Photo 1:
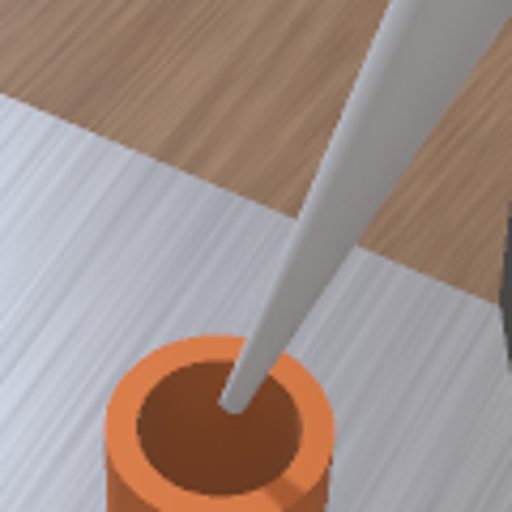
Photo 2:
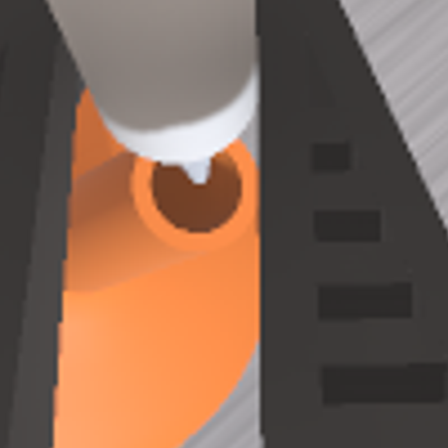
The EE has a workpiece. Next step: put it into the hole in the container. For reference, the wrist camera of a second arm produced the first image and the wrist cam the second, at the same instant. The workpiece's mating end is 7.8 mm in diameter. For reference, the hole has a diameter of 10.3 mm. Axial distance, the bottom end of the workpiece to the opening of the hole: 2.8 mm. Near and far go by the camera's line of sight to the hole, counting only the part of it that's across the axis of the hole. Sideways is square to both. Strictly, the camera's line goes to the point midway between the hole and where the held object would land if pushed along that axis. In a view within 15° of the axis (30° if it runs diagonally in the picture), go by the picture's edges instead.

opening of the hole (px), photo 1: [219, 427]
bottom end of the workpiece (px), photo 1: [232, 404]
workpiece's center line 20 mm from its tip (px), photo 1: [356, 175]
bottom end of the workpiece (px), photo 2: [199, 177]
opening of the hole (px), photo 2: [196, 185]
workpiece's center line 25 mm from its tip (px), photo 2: [189, 134]
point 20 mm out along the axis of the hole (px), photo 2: [258, 157]
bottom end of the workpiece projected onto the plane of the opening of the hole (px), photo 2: [191, 181]
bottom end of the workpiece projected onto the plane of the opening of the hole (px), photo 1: [230, 430]

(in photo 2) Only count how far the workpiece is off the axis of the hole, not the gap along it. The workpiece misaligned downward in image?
No

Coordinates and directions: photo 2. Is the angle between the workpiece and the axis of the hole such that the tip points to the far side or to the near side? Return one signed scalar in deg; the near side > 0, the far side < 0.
-17.7

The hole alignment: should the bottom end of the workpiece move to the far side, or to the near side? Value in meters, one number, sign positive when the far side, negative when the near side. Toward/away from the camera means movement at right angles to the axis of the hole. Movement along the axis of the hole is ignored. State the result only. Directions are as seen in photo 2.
0.0003

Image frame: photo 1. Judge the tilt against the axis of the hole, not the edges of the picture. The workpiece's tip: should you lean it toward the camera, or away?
away

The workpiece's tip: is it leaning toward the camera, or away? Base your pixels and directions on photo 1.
toward
